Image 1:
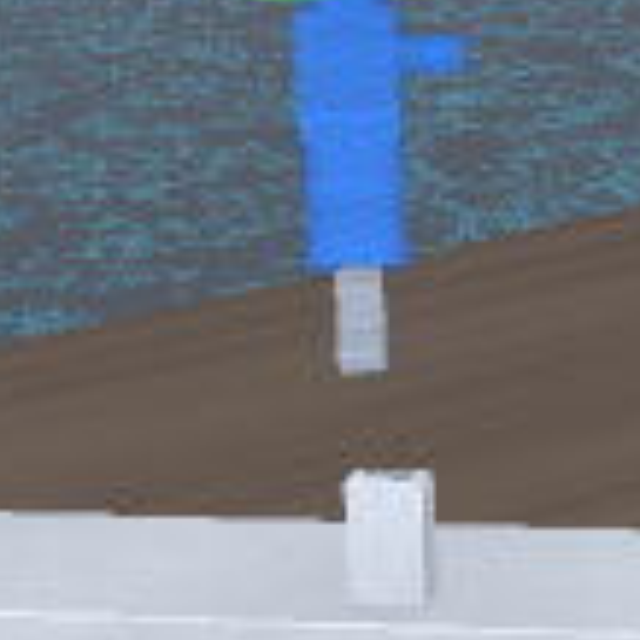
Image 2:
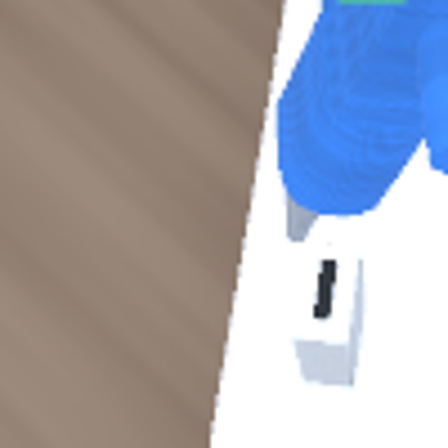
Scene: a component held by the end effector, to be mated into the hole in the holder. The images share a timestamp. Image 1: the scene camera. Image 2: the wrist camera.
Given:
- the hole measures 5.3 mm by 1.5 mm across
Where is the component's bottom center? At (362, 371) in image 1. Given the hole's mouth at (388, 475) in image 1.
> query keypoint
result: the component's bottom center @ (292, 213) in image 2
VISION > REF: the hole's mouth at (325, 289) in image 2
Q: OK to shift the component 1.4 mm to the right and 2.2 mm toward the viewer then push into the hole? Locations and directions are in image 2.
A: No. Tilt the component's rear end 18.7° to the left, pivoting on its bottom. Roll it 12.2° clockwise, as seen from its rear end. Then make that move, and guide it straight in.
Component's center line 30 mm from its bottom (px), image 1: (351, 95)
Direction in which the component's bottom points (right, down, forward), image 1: [0.05, 1.00, -0.09]
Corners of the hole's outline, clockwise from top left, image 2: (321, 259), (338, 261), (329, 320), (312, 318)
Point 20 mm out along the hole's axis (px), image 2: (308, 193)
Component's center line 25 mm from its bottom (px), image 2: (392, 42)
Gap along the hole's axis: 12.0 mm
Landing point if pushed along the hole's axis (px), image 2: (304, 269)
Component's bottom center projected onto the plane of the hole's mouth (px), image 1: (368, 479)
